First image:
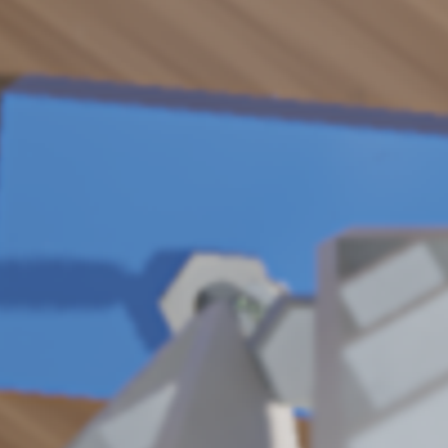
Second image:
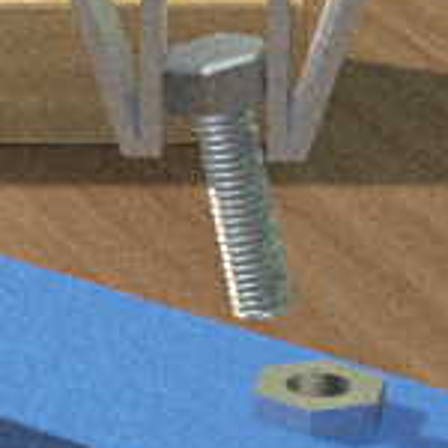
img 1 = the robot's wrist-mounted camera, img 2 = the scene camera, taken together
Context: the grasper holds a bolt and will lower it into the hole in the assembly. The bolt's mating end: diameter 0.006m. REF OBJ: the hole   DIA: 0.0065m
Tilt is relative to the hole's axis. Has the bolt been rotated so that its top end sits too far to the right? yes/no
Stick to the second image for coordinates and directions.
no
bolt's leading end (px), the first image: [262, 304]
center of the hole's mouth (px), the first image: [221, 309]
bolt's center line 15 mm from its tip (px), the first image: [289, 331]
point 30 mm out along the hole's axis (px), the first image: [212, 404]
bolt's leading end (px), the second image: [264, 308]
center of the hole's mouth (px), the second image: [319, 384]
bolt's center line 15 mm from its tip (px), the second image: [234, 165]
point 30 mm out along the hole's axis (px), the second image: [322, 92]
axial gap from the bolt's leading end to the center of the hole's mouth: 7.7 mm
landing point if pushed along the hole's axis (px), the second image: [263, 382]
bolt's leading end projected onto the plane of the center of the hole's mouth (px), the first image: [262, 285]
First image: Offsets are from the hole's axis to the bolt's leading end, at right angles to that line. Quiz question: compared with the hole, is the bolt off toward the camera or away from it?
Toward it
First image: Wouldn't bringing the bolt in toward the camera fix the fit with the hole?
No
